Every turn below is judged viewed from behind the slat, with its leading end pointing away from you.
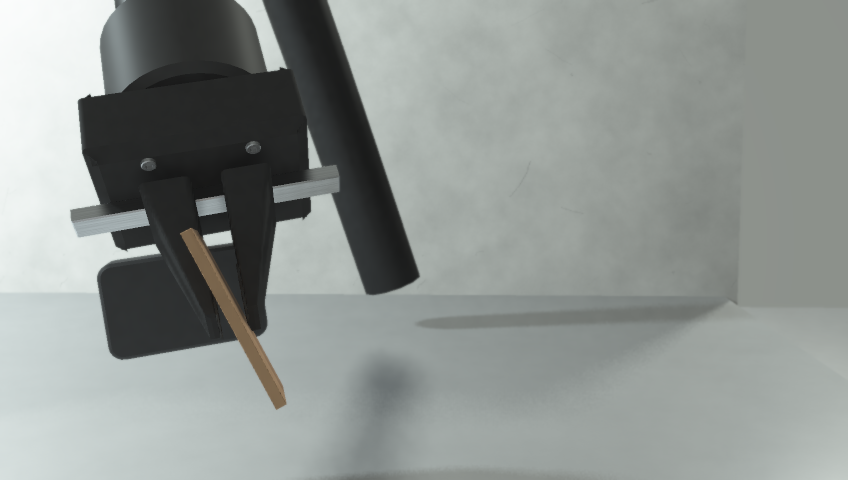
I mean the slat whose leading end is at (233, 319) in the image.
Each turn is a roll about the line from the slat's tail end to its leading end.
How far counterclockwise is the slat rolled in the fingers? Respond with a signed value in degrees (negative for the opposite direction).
-17
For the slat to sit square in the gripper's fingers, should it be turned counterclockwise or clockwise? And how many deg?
Counterclockwise, 17°
